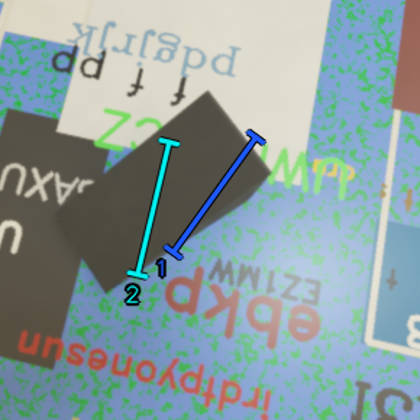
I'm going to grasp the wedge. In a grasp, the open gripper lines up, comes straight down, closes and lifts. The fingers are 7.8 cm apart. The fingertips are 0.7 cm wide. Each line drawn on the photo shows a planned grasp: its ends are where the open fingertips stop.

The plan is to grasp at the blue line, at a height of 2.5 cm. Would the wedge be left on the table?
Yes
